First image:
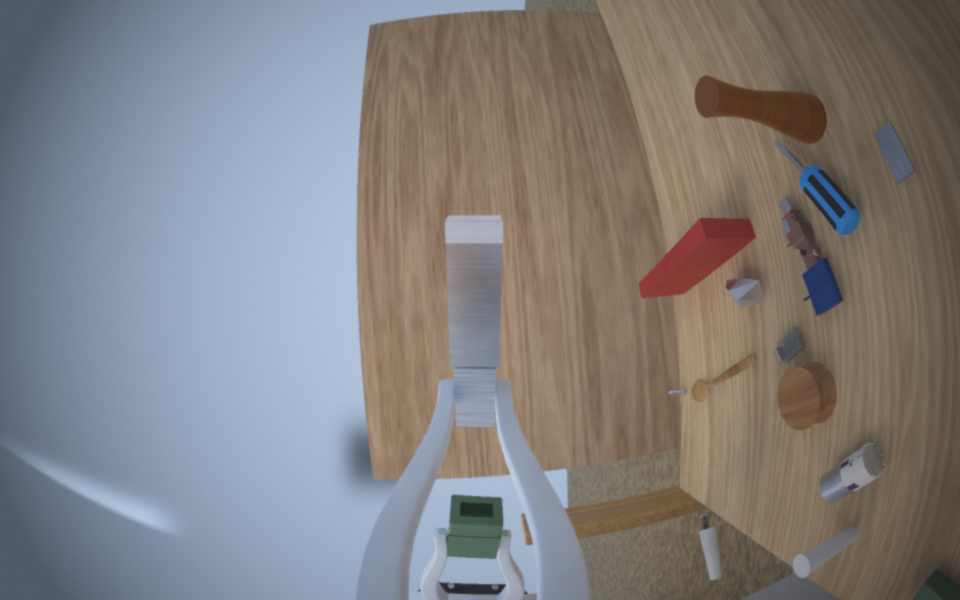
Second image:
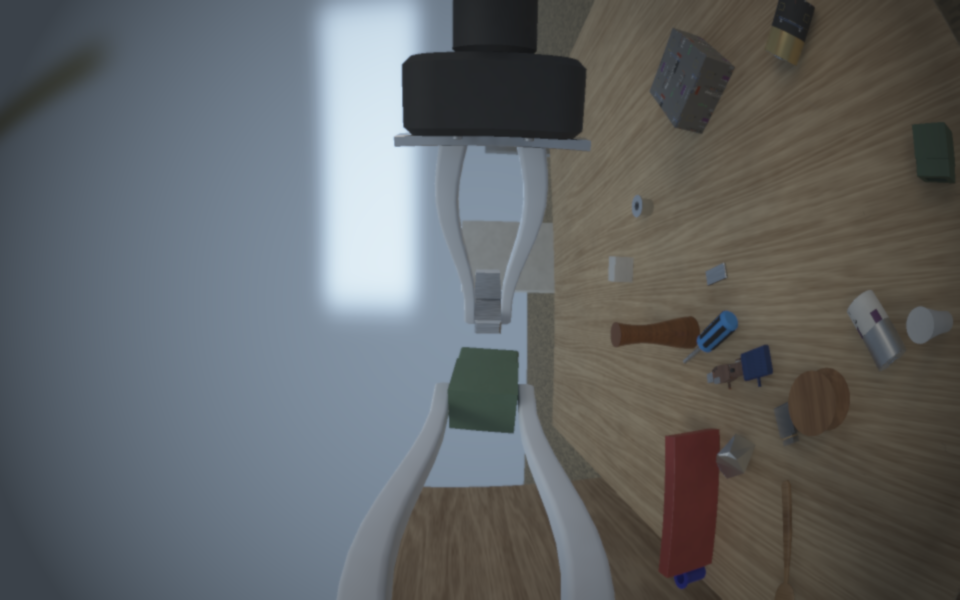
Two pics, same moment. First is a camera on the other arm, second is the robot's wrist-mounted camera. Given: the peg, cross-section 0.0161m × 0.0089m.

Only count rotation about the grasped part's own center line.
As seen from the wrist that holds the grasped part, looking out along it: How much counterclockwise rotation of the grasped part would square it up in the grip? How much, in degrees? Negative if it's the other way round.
+1
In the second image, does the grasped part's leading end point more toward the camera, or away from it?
away
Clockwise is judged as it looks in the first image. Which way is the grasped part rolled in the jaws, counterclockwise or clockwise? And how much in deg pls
1 degree counterclockwise
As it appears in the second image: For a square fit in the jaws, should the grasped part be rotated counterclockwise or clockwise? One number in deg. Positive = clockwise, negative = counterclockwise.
-1
